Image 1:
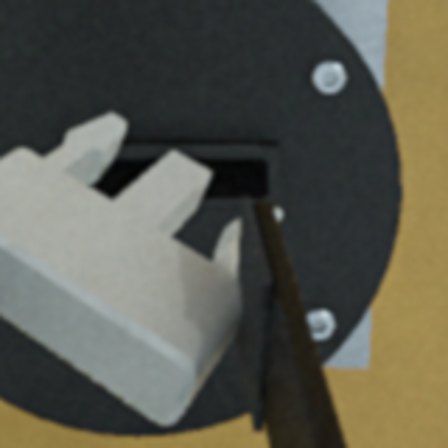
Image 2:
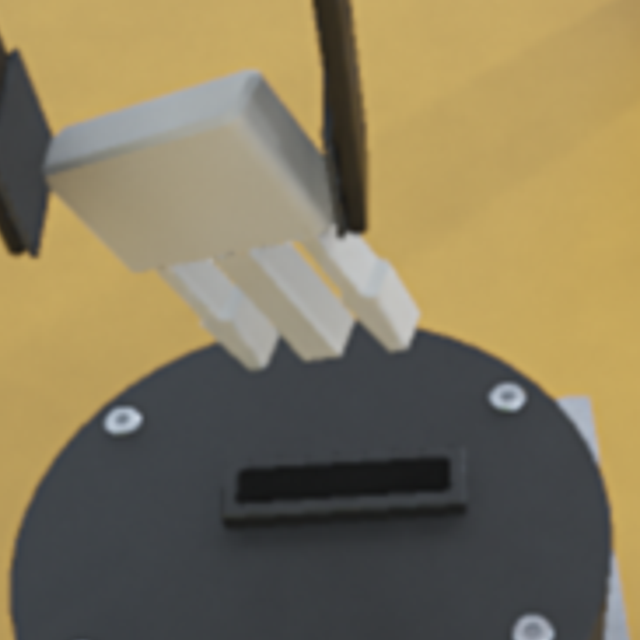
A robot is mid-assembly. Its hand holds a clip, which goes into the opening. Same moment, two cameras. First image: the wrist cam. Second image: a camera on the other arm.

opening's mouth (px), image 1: (171, 178)
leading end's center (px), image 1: (185, 179)
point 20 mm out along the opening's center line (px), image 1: (180, 225)
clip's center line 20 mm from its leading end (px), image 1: (136, 225)
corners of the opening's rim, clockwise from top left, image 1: (73, 157), (269, 158), (268, 199), (73, 198)
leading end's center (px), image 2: (331, 341)
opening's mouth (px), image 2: (343, 479)
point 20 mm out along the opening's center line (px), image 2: (330, 400)
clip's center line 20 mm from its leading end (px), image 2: (259, 259)
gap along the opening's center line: 23.4 mm
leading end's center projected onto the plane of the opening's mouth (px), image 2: (346, 436)
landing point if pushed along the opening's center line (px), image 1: (174, 128)

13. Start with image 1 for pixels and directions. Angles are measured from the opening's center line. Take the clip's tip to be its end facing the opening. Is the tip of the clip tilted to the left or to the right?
The tip is tilted to the right.

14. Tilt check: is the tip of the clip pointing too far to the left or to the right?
right

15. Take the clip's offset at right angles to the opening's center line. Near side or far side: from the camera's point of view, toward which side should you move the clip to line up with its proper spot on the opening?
Far side

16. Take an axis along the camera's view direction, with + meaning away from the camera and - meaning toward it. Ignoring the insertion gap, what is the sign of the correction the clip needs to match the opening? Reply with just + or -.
+

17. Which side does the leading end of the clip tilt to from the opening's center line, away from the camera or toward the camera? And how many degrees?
7° away

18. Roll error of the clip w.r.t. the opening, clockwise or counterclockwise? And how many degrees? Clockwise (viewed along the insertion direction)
21° clockwise

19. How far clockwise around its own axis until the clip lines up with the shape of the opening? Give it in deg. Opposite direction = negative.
-21

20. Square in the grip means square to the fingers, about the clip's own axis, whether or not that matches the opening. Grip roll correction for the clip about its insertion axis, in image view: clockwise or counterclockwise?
counterclockwise

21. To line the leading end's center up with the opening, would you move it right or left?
left
